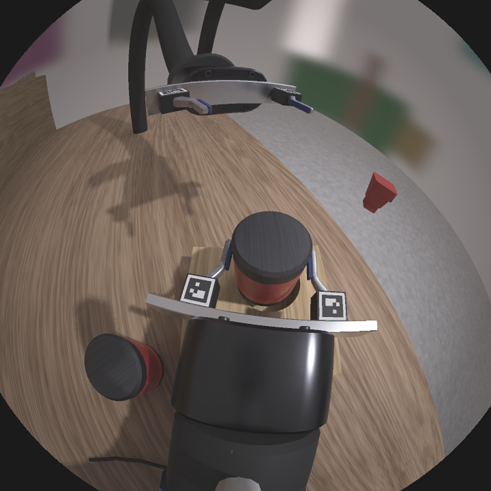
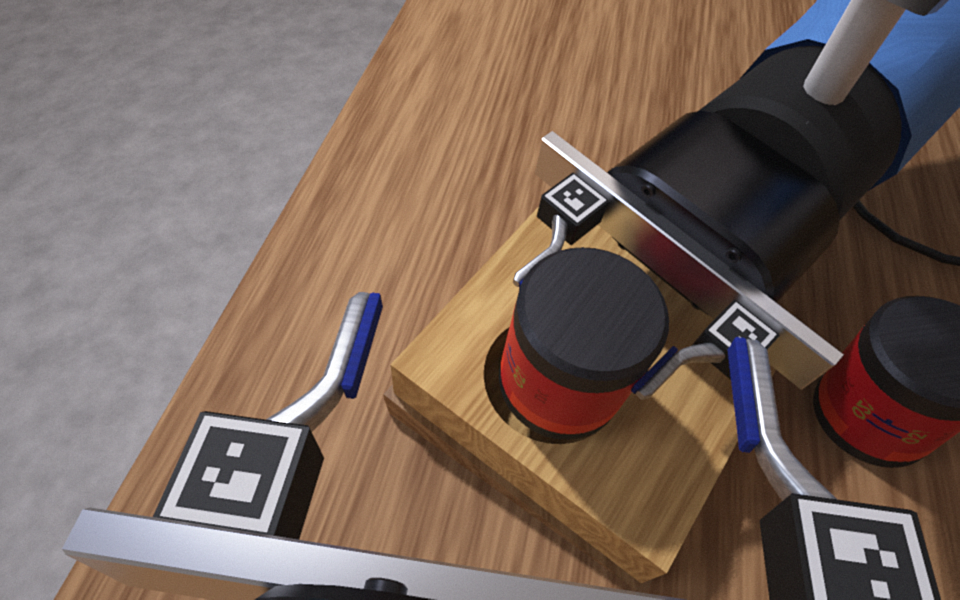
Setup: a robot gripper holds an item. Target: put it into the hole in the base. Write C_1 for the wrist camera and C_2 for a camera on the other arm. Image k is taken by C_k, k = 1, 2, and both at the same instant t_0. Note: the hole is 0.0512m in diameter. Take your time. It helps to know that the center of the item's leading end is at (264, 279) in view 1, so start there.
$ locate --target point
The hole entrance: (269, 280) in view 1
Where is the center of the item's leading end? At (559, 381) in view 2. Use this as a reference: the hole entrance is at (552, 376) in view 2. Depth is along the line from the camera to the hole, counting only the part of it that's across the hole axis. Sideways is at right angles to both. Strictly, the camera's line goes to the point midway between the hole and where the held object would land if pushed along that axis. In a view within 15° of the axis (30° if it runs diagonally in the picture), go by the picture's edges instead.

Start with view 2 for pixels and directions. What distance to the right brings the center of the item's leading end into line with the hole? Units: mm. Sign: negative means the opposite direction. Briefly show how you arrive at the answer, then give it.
Leading end at (559, 381), hole at (552, 376)
Gap along the axis ≈ 1.2 mm
Pushed straight in, it lands at (559, 382)
Its miss has a component of 8.7 px to the right
Scale that way ≈ 2.75 px/mm
Offset = 8.7 / 2.75 = 3.2 mm
=> -3.2
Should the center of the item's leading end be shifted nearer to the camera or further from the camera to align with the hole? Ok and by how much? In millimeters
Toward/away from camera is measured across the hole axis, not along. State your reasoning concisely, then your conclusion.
View 2: leading end at (559, 381), hole at (552, 376)
View 1: leading end at (264, 279), hole at (269, 280)
Let g be the gap along the axis, d the offset away from view 2's camera, and s the offset to the right in view 2
s ≈ 3.2 mm
In view 2 it looks -0.6 mm out along the axis: 0.44 g + 0.9 d - 0.01 s = -0.6
In view 1 it looks 0.1 mm out along the axis: 0.42 g - 0.8 d - 0.44 s = 0.1
Solving: g = 1.2 mm, d = -1.2 mm
=> Further, 1.2 mm
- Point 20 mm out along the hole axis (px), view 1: (272, 269)
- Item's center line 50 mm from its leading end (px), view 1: (272, 242)
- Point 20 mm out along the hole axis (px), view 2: (562, 352)
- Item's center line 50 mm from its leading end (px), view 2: (591, 314)
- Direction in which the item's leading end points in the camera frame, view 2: [-0.08, 0.51, 0.85]
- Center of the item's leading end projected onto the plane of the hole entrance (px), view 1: (264, 280)
